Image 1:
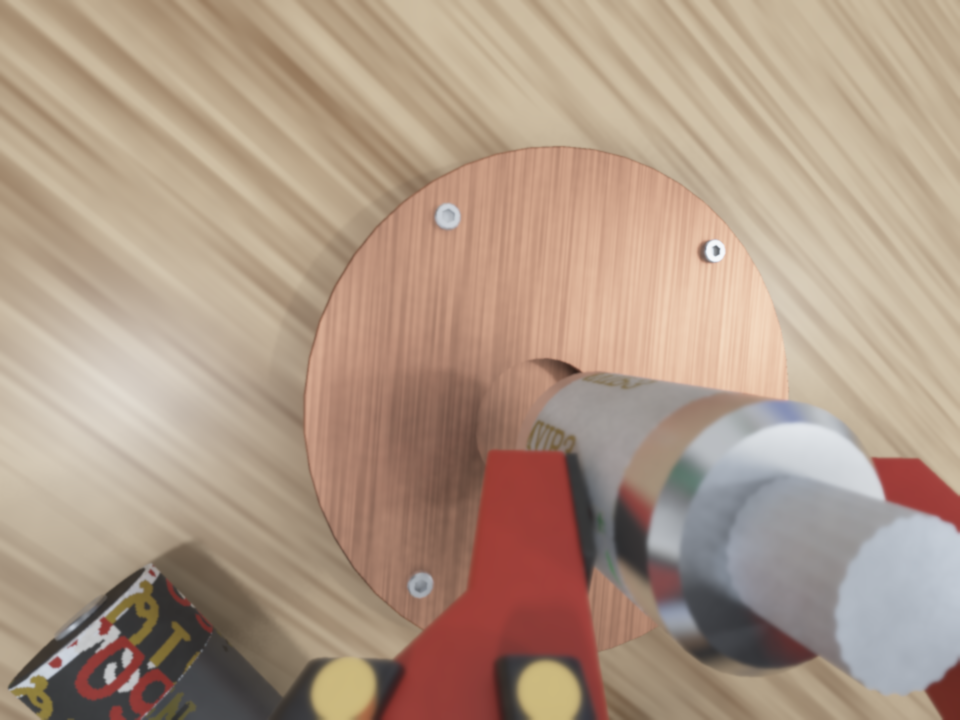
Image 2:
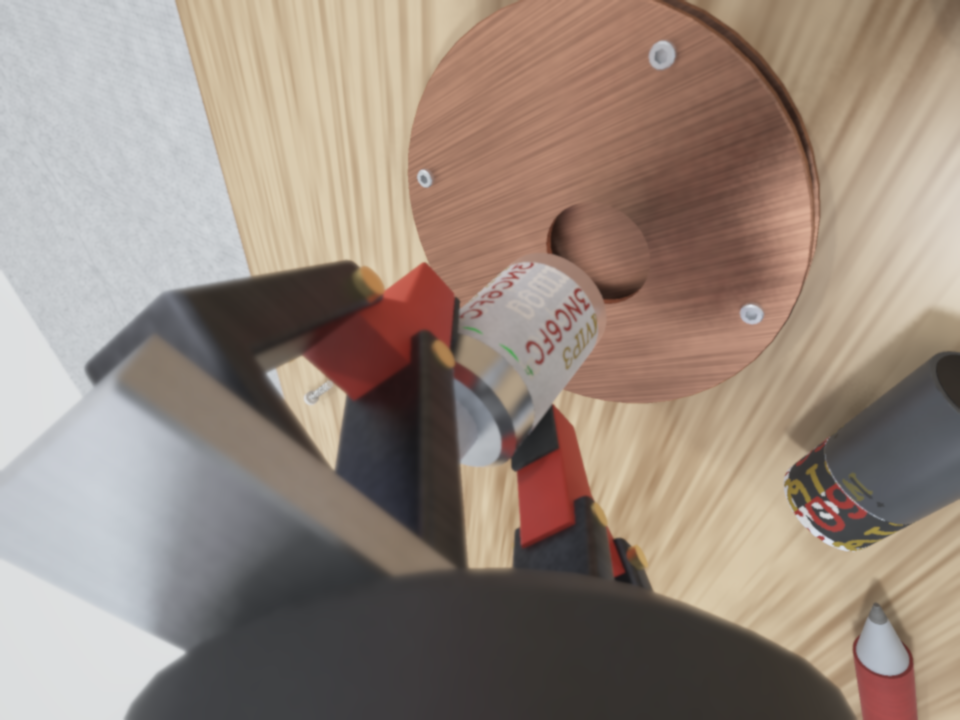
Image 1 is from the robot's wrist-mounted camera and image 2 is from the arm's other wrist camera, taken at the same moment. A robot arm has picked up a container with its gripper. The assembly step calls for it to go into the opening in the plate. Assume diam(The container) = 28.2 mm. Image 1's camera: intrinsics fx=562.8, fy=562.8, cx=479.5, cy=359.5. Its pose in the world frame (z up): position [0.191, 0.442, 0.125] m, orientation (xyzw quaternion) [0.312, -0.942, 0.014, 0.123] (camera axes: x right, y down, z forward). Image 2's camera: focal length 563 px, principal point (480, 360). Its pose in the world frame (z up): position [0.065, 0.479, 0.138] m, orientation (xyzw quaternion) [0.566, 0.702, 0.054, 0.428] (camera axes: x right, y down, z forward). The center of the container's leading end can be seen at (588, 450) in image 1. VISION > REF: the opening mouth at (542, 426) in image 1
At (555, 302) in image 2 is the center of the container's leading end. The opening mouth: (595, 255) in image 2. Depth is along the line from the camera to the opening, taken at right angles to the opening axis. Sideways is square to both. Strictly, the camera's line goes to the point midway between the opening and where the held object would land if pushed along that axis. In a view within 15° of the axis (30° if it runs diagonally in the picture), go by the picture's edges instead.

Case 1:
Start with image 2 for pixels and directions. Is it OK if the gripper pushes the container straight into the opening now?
Yes. It's lined up and straight, so guide it straight in.
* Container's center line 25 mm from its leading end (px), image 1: (669, 489)
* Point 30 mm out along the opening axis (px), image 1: (605, 456)
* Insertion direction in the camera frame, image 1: [-0.24, -0.05, 0.97]
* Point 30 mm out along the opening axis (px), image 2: (543, 311)
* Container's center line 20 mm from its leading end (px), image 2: (513, 347)
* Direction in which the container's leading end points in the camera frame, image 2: [0.54, -0.56, 0.63]
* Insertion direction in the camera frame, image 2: [0.54, -0.56, 0.63]
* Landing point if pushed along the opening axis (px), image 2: (596, 257)
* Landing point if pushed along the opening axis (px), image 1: (540, 427)

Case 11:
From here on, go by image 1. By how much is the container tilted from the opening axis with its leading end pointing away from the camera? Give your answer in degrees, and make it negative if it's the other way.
0

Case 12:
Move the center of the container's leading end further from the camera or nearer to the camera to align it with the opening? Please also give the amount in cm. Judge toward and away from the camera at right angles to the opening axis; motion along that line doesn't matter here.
0.0 cm
